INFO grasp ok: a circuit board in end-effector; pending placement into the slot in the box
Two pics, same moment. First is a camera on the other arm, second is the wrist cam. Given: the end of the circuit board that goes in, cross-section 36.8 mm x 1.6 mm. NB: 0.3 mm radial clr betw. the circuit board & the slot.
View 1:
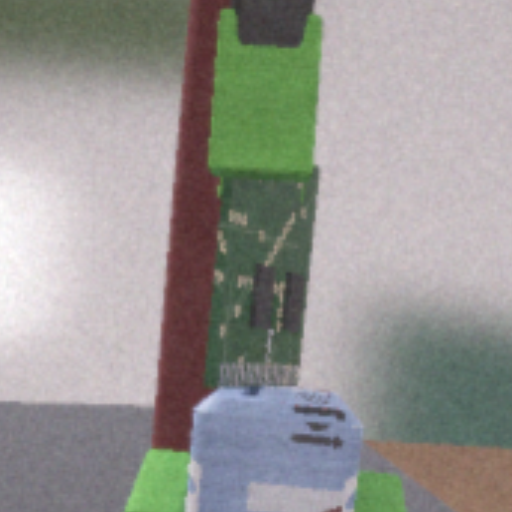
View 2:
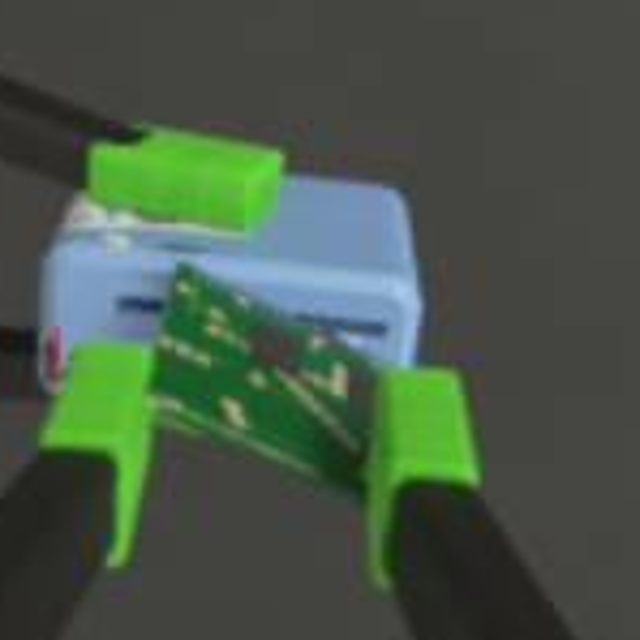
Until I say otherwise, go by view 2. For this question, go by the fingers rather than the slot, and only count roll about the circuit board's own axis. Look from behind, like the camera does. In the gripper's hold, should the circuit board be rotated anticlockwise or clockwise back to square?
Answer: It should be rotated anticlockwise by 23 degrees.
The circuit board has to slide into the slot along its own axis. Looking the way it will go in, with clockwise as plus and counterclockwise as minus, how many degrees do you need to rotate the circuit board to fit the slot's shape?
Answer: -22°
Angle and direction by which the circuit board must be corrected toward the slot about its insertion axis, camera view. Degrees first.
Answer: 22° counterclockwise
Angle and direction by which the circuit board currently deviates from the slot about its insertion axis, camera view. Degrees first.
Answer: 22° clockwise
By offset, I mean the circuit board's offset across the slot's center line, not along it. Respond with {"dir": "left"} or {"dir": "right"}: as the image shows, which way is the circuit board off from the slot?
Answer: {"dir": "right"}
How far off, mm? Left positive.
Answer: -6.3 mm
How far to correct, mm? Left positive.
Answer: 6.3 mm
